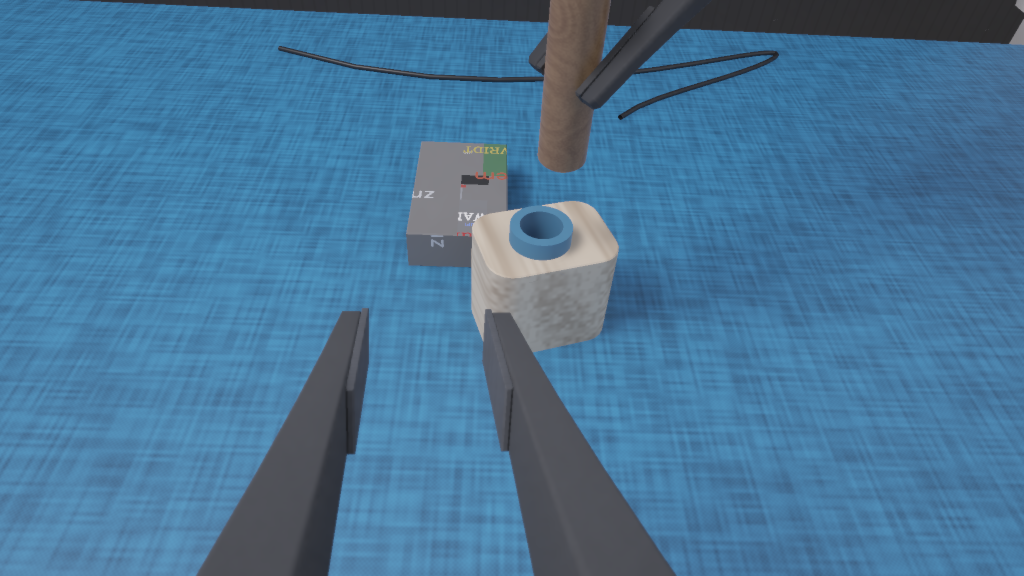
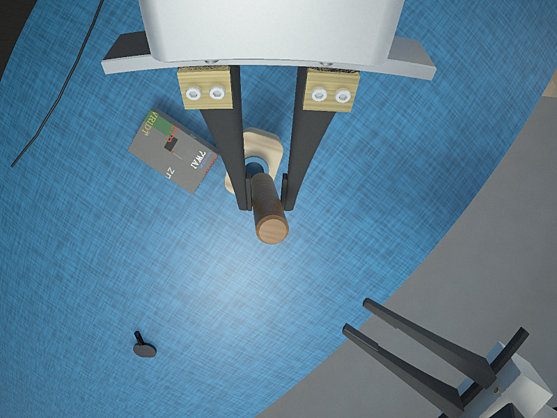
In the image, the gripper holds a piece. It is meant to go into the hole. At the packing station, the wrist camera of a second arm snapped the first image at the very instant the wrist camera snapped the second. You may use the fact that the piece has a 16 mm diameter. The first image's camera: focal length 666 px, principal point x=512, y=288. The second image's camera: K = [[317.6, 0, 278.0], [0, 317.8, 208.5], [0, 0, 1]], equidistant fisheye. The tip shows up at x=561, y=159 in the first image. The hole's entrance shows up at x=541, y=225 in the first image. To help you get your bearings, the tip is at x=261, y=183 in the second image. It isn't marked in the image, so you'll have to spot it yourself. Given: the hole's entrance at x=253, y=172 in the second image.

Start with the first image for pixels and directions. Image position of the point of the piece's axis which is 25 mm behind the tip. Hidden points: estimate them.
x=569, y=95
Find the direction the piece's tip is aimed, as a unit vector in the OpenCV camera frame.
[-0.03, 0.62, 0.79]
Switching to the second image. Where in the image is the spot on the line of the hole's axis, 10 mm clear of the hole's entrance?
x=252, y=175
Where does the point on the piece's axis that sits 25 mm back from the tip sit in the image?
x=264, y=197
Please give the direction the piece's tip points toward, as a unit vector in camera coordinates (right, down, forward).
[-0.13, -0.41, 0.90]
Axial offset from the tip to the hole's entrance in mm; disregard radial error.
32.4 mm
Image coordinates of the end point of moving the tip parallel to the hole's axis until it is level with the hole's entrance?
x=262, y=172
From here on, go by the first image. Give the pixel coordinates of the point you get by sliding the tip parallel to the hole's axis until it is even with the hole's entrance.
x=552, y=235
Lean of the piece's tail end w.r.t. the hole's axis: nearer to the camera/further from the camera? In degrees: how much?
7.5° nearer
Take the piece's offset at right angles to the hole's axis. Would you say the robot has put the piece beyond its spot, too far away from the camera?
No
